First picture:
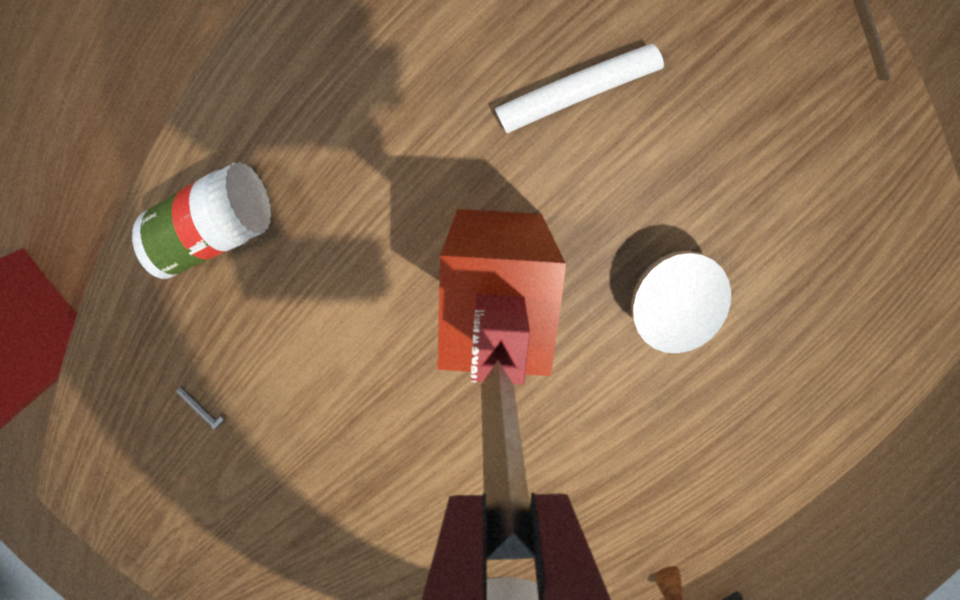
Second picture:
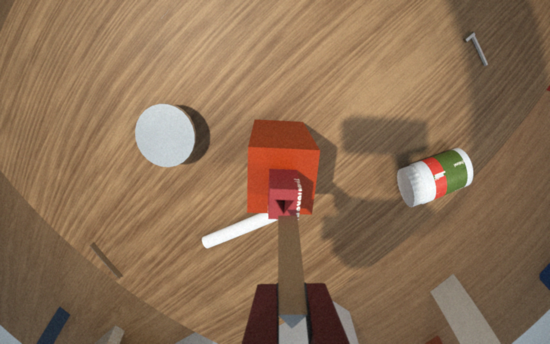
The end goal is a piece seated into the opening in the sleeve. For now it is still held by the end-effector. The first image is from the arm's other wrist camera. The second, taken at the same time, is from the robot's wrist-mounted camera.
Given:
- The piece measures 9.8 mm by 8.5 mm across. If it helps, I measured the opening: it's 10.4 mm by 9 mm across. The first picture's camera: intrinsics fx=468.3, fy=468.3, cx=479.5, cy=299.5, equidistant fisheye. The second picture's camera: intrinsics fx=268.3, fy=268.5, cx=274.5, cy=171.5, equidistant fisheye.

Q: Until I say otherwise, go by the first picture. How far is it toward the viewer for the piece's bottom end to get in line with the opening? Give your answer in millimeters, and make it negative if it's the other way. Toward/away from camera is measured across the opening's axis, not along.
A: -1
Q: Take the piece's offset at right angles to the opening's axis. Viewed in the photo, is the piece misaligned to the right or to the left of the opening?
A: Left
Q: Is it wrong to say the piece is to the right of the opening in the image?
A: Yes
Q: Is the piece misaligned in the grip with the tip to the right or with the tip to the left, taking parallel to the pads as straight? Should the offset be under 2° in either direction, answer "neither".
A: neither
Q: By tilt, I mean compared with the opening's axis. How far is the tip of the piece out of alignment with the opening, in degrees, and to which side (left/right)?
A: 2 degrees, left
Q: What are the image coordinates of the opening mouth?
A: (499, 358)
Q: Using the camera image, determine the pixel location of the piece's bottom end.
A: (497, 376)
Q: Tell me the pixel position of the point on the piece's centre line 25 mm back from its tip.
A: (501, 429)
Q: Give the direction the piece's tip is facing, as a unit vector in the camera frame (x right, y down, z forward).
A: [-0.01, -0.39, 0.92]
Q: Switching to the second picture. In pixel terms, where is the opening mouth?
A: (284, 205)
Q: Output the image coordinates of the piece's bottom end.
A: (287, 220)
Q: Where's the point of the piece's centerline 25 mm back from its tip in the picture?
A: (289, 250)
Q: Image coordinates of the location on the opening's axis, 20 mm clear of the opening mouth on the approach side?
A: (286, 225)
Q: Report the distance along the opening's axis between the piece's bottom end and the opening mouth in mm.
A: 13 mm
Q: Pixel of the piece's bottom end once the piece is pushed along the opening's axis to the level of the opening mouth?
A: (286, 207)
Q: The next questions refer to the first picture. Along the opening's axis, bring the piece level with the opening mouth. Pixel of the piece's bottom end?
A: (497, 354)
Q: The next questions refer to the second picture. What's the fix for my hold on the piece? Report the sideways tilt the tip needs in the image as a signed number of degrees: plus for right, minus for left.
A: -2°
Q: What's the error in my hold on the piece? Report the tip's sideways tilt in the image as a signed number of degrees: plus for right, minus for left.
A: 2°
